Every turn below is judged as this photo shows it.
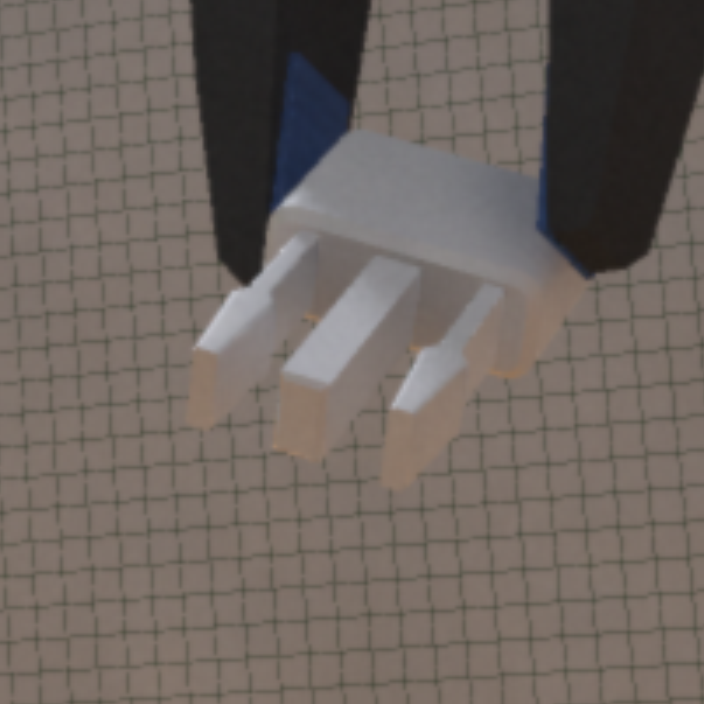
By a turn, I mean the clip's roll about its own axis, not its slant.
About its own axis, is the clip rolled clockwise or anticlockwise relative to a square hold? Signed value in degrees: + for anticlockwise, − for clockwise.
-26.0
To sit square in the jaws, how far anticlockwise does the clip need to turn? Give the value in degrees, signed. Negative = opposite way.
26.0
